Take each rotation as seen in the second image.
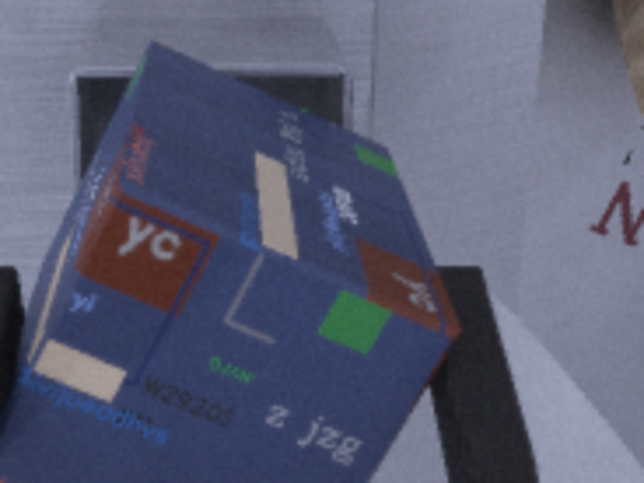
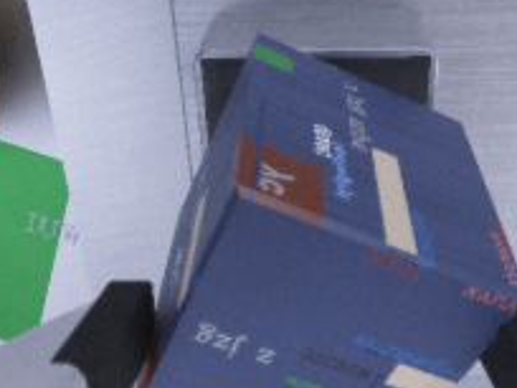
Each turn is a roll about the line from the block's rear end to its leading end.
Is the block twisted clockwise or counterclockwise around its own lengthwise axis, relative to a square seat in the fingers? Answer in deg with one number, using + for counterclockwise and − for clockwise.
-26
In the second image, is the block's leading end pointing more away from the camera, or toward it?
Away
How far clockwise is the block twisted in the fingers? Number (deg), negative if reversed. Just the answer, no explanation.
26
